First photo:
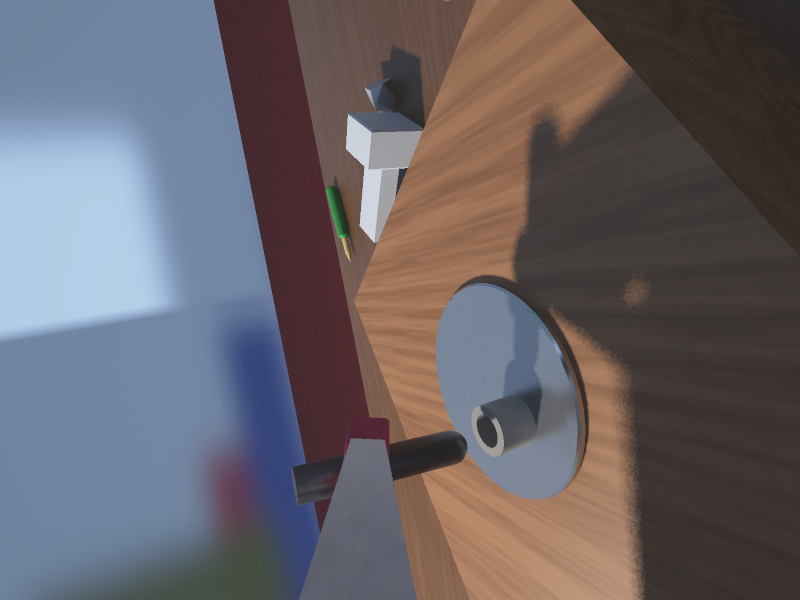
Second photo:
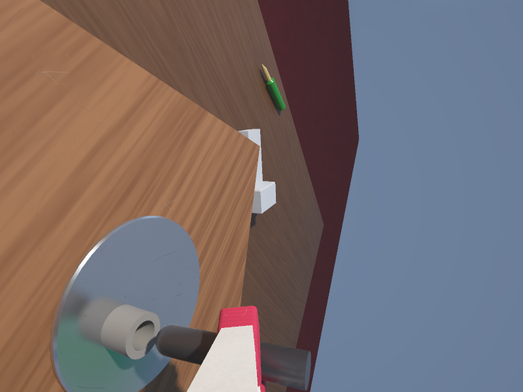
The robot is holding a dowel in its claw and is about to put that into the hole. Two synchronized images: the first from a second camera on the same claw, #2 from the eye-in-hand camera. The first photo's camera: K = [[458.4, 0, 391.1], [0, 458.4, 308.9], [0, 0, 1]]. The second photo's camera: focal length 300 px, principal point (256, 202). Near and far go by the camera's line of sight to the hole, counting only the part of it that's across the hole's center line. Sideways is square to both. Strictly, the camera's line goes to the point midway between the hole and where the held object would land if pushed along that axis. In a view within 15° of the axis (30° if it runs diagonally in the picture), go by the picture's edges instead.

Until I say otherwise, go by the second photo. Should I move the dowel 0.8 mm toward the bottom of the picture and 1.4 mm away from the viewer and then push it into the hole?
No. Tilt the dowel's tail end 5.8° toward the bottom of the picture and 3.5° toward the viewer, pivoting on its tip. Then make that move, and push it straight in.
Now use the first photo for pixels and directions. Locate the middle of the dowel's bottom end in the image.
(465, 443)
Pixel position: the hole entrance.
(486, 431)
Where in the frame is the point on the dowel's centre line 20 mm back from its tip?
(389, 462)
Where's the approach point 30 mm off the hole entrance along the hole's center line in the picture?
(378, 470)
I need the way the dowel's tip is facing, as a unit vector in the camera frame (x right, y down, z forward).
[0.94, -0.13, 0.32]
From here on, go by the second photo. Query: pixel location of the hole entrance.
(144, 335)
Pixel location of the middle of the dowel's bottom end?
(158, 337)
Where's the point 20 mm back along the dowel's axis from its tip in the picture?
(223, 351)
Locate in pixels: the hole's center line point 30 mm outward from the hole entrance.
(233, 368)
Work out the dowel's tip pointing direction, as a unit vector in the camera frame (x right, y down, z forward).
[-0.94, -0.03, 0.34]
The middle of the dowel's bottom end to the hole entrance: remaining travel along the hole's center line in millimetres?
6.3 mm
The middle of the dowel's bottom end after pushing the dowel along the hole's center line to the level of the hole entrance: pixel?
(142, 331)
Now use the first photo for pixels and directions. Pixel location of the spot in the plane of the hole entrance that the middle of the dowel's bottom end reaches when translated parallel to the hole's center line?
(486, 436)
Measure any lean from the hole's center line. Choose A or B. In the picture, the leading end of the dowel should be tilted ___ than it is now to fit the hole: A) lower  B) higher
B
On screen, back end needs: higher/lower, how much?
Lower, 5.4°
